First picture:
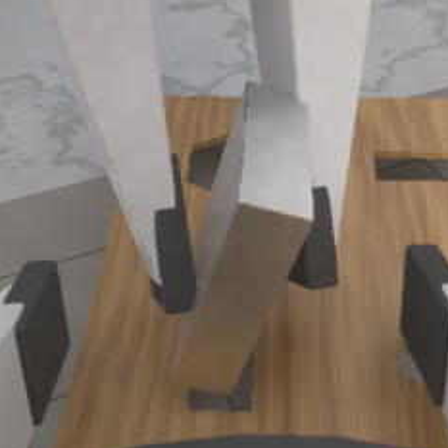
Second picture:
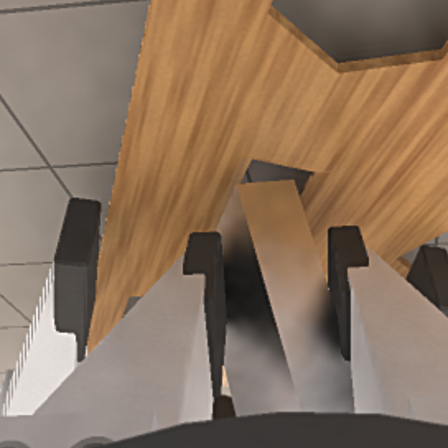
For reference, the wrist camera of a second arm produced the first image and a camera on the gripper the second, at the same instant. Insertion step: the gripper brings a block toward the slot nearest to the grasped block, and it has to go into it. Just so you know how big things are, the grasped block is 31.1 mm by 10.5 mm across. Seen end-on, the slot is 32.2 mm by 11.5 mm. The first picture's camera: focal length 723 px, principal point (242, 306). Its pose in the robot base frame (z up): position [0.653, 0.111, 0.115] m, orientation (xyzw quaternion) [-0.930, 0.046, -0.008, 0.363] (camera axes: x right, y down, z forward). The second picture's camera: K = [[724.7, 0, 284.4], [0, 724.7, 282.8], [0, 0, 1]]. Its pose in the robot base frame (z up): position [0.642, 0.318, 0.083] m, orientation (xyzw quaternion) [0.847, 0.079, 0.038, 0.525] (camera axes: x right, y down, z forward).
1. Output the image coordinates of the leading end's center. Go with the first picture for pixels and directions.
(207, 323)

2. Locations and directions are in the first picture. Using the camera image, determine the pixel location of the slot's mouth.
(224, 338)

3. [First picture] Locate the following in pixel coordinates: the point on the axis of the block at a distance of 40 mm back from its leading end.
(272, 155)

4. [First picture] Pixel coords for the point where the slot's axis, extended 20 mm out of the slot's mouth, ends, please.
(220, 262)

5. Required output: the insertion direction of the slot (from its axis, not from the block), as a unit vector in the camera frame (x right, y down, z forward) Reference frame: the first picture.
[0.02, 0.68, 0.74]

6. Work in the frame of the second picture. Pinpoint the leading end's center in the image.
(242, 226)

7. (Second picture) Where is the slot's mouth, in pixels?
(257, 216)

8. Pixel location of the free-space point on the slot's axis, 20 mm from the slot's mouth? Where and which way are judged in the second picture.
(253, 312)

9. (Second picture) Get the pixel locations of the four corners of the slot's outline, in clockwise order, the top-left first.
(251, 163), (315, 176), (262, 259), (209, 250)

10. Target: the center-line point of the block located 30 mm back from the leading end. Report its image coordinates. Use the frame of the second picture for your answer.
(285, 378)

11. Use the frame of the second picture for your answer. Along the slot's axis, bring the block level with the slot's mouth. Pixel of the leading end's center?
(242, 211)

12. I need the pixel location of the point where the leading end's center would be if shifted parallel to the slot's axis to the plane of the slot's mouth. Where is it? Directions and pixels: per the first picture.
(208, 334)

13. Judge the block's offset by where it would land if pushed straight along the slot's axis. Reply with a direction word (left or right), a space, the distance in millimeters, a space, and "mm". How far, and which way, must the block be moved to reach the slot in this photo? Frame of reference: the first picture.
right 3 mm

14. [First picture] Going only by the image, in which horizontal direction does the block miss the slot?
Leftward

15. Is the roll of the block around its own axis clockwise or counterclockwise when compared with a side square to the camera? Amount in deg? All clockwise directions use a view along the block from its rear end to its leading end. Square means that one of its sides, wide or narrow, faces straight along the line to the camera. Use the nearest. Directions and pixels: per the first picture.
counterclockwise, 12°

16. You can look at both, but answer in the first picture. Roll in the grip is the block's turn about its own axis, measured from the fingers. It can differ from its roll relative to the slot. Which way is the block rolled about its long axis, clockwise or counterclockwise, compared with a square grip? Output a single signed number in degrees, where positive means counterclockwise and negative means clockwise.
-18

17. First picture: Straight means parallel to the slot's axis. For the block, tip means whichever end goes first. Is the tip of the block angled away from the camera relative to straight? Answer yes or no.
yes

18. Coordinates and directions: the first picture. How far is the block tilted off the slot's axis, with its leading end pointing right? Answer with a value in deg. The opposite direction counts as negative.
-17

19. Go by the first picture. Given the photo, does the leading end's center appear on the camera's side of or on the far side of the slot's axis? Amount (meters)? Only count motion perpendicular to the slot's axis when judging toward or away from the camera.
far side, 0.001 m

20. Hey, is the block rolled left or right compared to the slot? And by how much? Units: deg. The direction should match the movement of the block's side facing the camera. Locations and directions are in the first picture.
right, 1°
